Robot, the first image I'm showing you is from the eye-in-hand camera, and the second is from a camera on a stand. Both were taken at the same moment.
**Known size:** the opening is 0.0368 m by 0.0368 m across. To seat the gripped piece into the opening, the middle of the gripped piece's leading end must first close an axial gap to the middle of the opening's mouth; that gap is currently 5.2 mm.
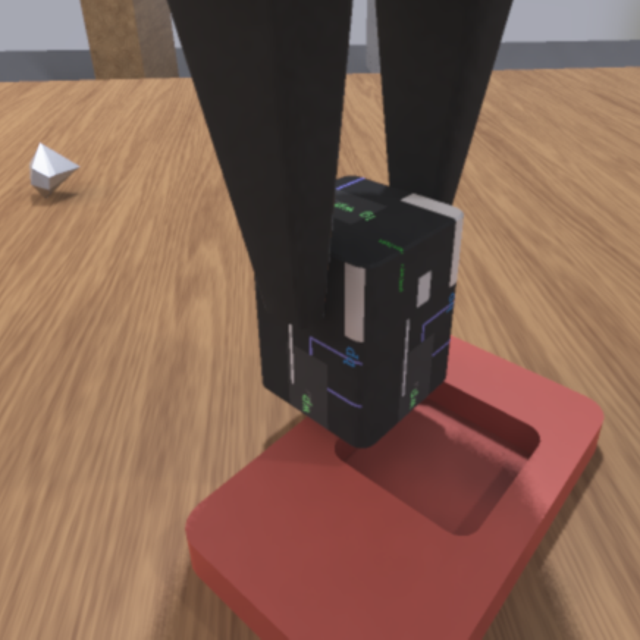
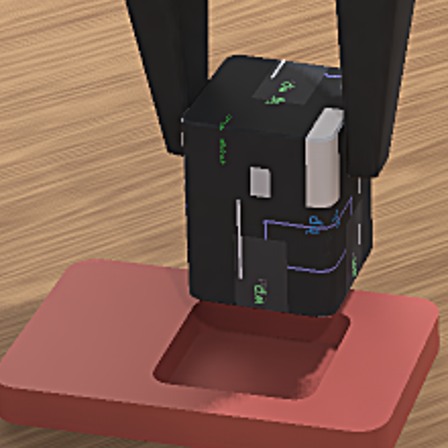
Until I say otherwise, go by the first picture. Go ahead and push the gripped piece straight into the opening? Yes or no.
No. Move the gripped piece 20.5 mm right and 13.5 mm toward the camera. Then push it straight in.
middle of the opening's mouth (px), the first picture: [438, 441]
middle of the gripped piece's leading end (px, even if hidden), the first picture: [355, 379]
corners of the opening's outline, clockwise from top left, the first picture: [325, 449], [417, 368], [547, 433], [467, 545]
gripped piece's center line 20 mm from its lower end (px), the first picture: [356, 312]
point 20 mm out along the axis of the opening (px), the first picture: [444, 374]
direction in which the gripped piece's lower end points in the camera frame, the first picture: [-0.02, 0.89, 0.46]
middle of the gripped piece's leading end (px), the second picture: [282, 271]
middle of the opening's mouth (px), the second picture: [253, 347]
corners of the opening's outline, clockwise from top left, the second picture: [200, 295], [355, 314], [310, 402], [146, 381]
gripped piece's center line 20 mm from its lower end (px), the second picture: [280, 195]
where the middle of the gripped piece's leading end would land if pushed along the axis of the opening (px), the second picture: [283, 291]
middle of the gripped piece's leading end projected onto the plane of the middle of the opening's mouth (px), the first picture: [355, 395]
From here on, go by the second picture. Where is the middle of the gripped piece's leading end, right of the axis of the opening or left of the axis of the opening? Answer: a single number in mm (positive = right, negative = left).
7.2
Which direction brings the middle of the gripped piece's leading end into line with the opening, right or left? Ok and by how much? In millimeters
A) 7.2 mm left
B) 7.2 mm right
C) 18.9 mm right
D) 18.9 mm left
A
